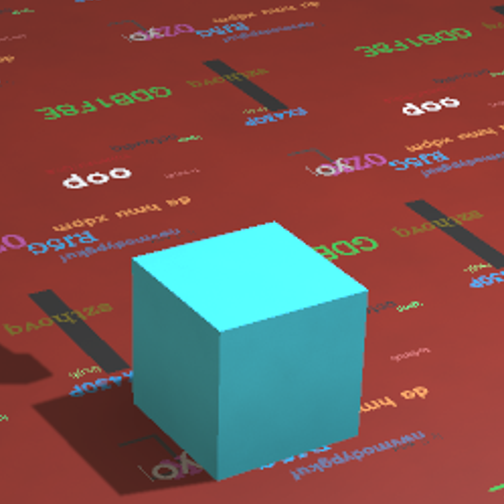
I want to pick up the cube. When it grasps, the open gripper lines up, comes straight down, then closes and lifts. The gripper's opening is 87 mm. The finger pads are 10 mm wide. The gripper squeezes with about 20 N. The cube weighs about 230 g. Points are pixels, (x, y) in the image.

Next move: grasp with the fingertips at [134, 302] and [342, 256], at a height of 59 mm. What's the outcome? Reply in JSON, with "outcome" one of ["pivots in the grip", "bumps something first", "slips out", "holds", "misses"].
{"outcome": "holds"}
